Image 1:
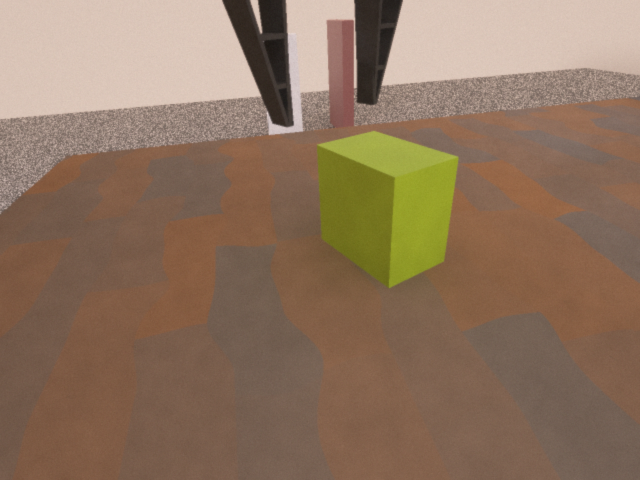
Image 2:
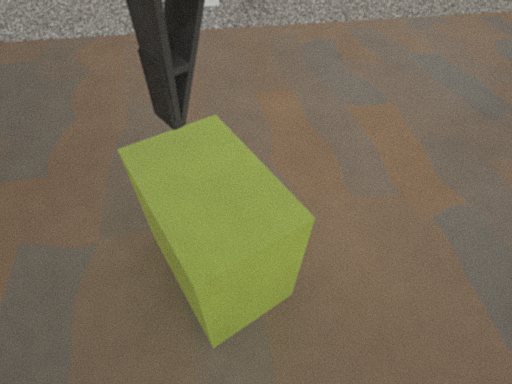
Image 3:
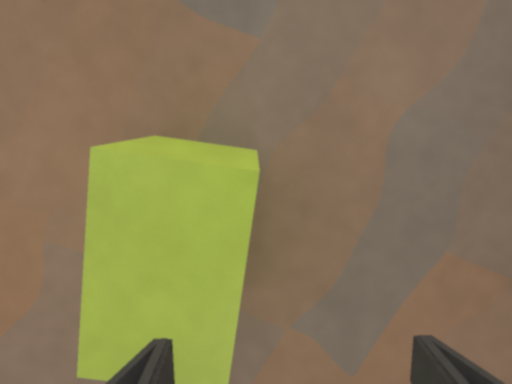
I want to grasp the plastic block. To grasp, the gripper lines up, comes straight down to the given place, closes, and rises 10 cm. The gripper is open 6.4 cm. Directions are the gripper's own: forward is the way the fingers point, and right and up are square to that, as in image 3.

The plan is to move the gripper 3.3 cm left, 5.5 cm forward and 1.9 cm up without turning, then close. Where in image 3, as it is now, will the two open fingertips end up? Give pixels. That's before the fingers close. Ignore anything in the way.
(117, 234) and (276, 232)

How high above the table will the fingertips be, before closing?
5.8 cm

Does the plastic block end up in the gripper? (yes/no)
no

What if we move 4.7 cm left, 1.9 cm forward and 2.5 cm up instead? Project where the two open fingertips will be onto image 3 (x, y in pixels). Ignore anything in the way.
(30, 251) and (239, 249)
